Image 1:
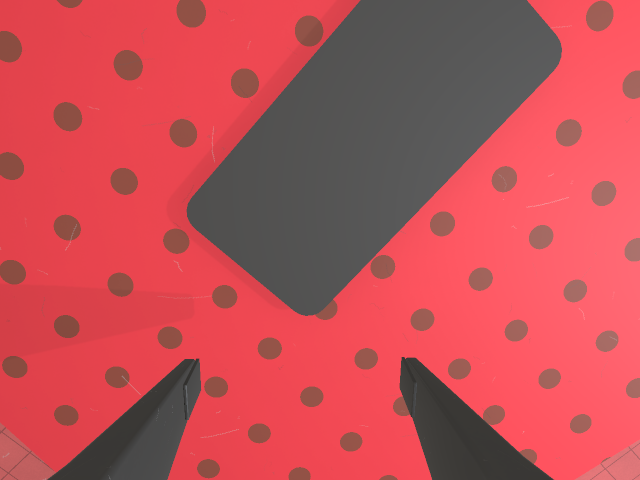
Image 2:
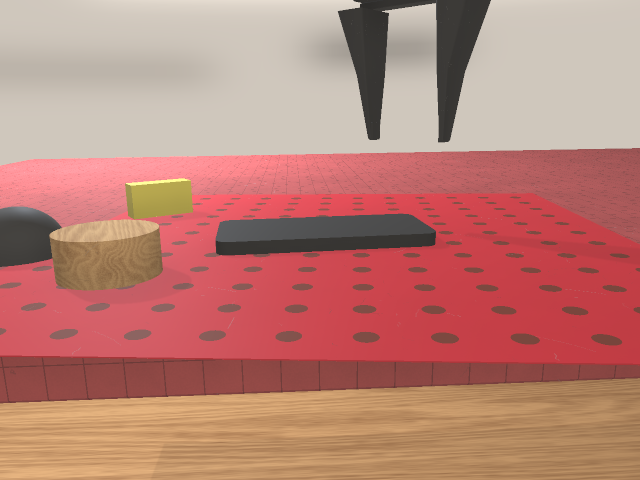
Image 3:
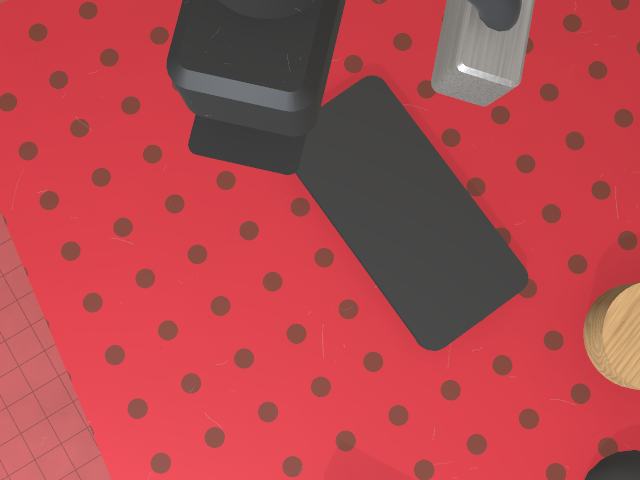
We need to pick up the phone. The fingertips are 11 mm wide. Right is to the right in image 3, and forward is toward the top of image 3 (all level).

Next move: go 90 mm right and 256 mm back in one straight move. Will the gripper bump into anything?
No
